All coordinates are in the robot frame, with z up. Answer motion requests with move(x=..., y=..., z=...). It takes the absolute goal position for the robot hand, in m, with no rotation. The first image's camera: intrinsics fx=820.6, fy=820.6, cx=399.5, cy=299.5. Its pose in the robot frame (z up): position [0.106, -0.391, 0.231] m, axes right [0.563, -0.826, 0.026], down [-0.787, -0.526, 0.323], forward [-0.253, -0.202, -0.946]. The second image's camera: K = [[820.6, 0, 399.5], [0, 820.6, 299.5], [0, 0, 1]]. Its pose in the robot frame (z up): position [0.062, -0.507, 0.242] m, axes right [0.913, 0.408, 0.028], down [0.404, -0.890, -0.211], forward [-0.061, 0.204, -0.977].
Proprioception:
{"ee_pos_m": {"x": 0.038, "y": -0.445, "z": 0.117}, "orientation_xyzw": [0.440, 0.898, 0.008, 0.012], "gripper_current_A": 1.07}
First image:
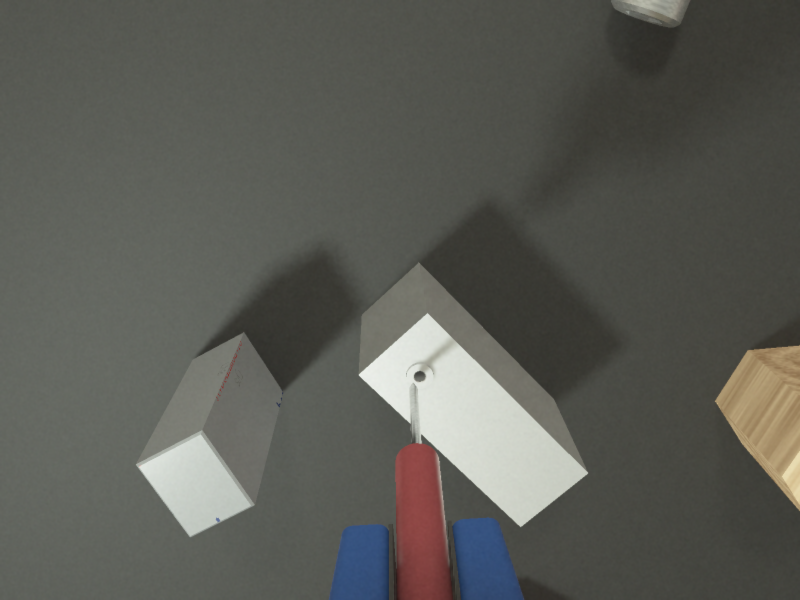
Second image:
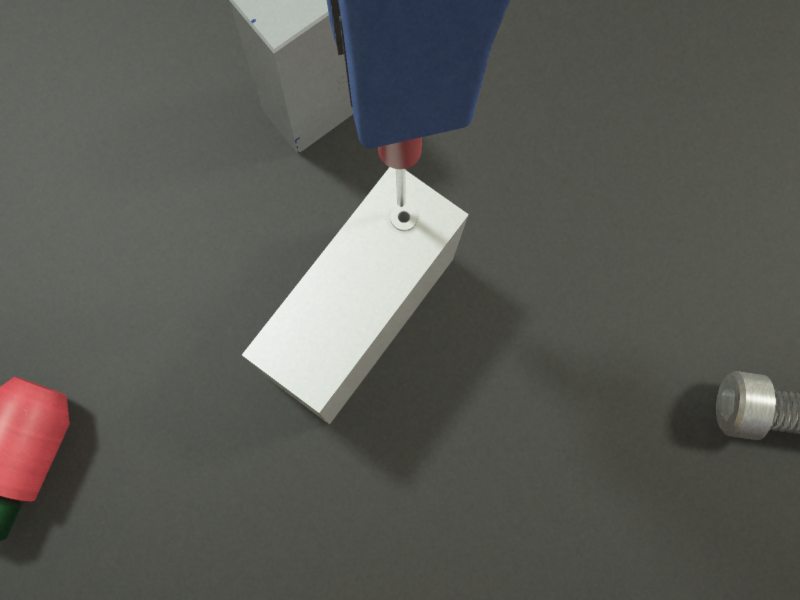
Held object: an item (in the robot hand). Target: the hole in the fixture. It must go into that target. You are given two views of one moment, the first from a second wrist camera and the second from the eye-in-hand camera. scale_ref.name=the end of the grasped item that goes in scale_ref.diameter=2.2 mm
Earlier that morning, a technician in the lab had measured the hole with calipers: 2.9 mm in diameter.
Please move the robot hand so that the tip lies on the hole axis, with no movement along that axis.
move(x=0.039, y=-0.446, z=0.117)
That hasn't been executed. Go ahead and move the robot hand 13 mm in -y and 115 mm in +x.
move(x=0.153, y=-0.458, z=0.117)
